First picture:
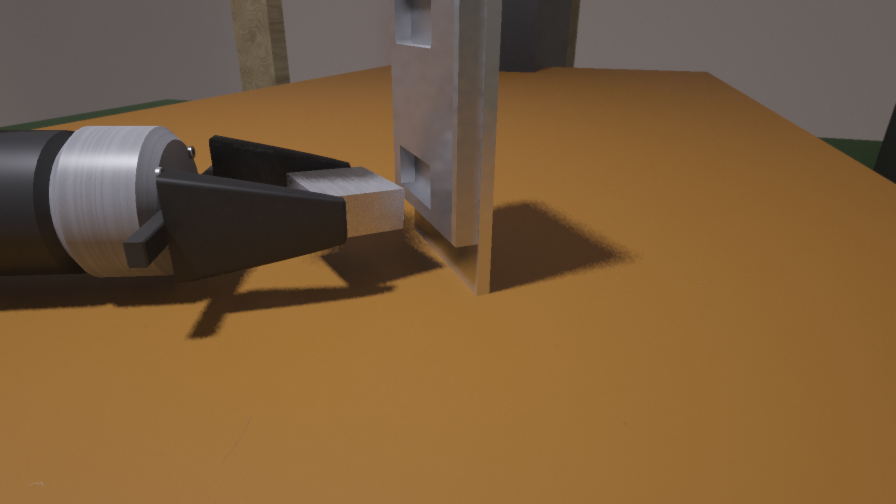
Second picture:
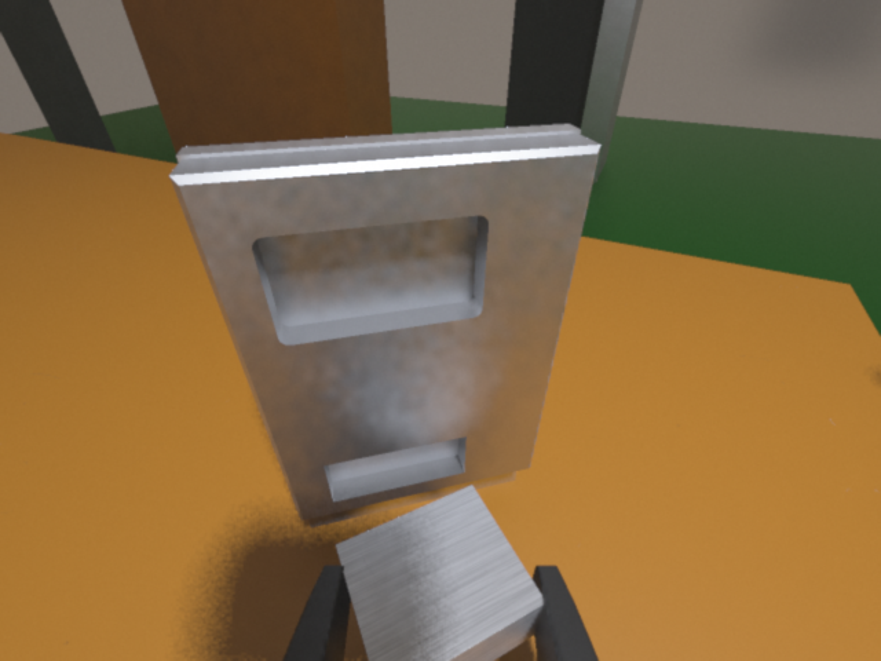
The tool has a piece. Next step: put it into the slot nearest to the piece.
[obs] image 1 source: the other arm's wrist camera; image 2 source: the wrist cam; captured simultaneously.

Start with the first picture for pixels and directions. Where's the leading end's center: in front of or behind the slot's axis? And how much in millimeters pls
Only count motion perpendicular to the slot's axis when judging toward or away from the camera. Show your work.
The first picture: leading end at (381, 195), slot at (414, 175)
The second picture: leading end at (409, 529), slot at (399, 469)
Let g be the gap along the axis, d the offset away from the first picture's camera, and s the offset downward in the first picture
s ≈ 7.1 mm
In the first picture it looks 14.3 mm out along the axis: 0.96 g + 0.3 d = 14.3
In the second picture it looks -0.5 mm across the axis (right is positive): -0.97 d + 0.23 s = -0.5
Solving: g = 14.2 mm, d = 2.2 mm
Final answer: 2.2 mm behind
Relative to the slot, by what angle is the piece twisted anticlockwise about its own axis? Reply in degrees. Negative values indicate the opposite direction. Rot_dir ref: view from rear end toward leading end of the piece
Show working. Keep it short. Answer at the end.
Across its leading end, its midline runs from (381, 214) to (381, 176)
Matched to the slot, that would run from (381, 214) to (381, 176)
So it's rolled about 0°
Final answer: 0
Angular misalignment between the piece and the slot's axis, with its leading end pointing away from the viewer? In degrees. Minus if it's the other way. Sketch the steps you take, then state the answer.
Leading end at (381, 195)
10 mm back along its center line: (359, 198)
If it were straight, that would be at (358, 198)
The difference has a component of 1.0 px toward the viewer
At about 0.48 px/mm, that's 1.0 / 0.48 = 2.1 mm
Its rear end leans asin(2.1 / 10) = 12° that way, so its leading end points away from the viewer
Final answer: 12
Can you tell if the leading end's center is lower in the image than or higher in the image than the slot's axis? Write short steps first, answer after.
Leading end at (381, 195), slot at (414, 175)
Gap along the axis ≈ 14.3 mm
Pushed straight in, it lands at (414, 192)
Its miss has a component of 17.0 px toward the bottom of the picture
Scale that way ≈ 2.38 px/mm
Offset = 17.0 / 2.38 = 7.1 mm
Final answer: Lower
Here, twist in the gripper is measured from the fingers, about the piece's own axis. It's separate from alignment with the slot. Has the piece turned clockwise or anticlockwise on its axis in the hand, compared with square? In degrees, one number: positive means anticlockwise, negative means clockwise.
1
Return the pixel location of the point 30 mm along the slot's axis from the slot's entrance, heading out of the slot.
(343, 182)
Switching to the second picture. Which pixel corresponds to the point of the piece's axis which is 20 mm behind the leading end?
(441, 601)
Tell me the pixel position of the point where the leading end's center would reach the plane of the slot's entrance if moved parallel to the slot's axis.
(400, 484)
